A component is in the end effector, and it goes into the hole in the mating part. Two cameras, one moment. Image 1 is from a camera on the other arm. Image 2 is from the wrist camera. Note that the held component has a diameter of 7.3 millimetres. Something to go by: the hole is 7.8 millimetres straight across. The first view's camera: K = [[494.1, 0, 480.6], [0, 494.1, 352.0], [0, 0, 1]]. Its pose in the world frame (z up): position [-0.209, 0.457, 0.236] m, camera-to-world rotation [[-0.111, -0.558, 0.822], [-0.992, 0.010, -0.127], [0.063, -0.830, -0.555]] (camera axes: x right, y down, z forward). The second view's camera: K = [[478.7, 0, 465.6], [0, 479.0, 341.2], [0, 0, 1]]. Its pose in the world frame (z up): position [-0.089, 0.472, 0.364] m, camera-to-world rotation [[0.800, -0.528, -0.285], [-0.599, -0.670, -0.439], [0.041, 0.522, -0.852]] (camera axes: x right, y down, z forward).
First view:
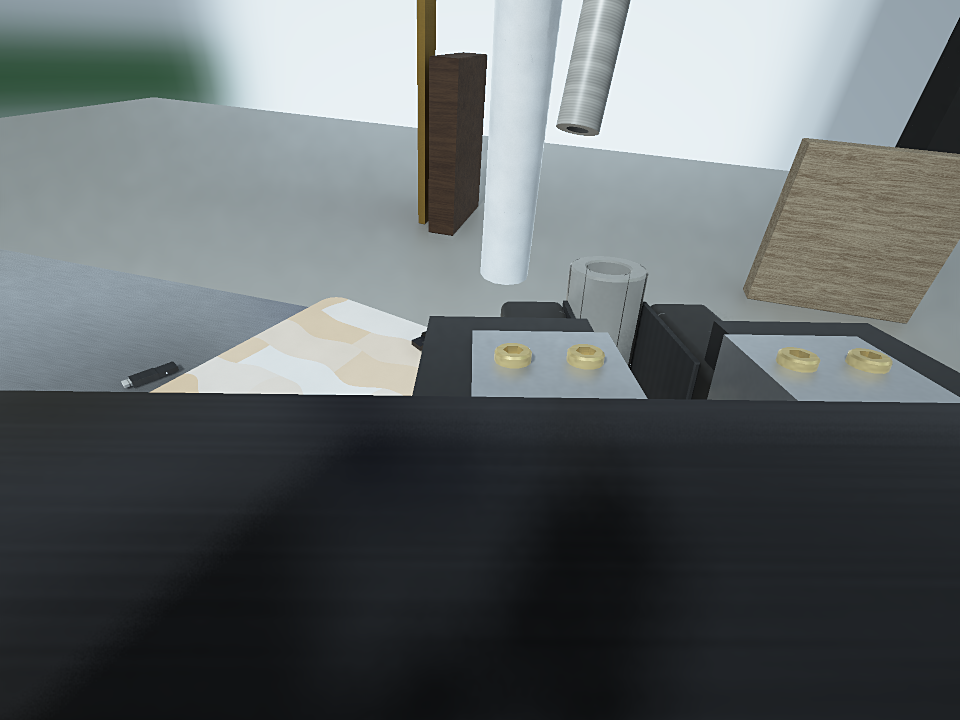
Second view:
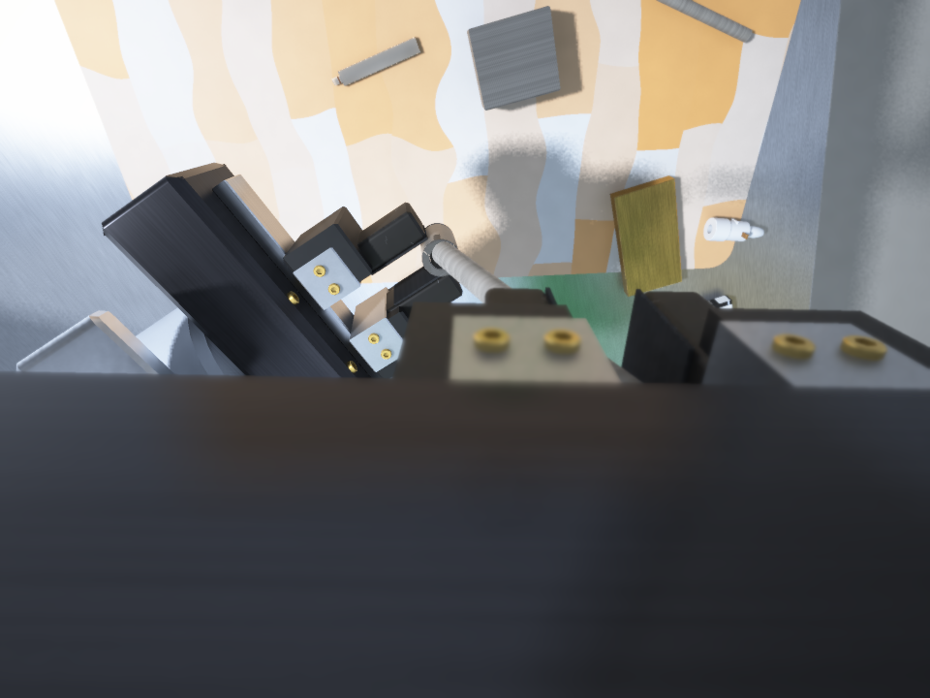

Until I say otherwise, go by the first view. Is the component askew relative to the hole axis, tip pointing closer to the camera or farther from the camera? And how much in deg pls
Closer, 16 degrees
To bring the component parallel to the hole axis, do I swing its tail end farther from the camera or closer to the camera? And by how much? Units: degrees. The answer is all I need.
Closer, 16 degrees
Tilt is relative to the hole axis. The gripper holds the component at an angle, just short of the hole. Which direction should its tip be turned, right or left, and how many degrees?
Right, 6 degrees
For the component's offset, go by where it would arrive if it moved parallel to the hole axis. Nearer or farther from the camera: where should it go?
nearer
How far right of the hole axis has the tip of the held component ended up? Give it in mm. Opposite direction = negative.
-8
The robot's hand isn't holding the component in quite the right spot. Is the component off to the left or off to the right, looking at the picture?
It's off to the left.
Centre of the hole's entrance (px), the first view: (608, 267)
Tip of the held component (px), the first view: (577, 129)
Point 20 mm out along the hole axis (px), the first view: (627, 147)
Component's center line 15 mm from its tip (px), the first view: (600, 29)
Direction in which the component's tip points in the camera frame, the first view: [-0.19, 0.95, 0.23]
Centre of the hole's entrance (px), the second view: (441, 258)
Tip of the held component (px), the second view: (443, 253)
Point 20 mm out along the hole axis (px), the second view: (444, 277)
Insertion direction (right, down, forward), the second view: [-0.11, -0.45, 0.89]
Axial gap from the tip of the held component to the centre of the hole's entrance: 22 mm
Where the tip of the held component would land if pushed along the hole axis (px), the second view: (439, 235)
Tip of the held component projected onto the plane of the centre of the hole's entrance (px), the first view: (563, 259)
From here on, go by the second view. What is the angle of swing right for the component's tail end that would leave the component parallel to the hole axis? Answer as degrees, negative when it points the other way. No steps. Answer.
-17
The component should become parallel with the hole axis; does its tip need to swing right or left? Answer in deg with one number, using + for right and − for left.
17
